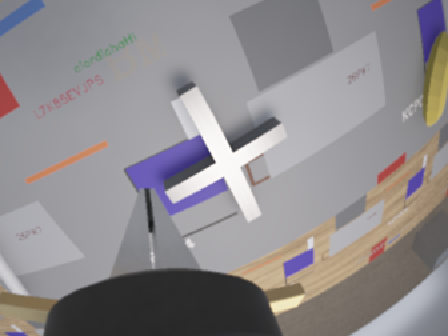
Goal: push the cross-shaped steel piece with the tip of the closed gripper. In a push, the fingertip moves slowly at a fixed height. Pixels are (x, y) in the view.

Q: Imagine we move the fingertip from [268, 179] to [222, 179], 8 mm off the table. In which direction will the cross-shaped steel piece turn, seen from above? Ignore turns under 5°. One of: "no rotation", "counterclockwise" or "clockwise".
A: clockwise
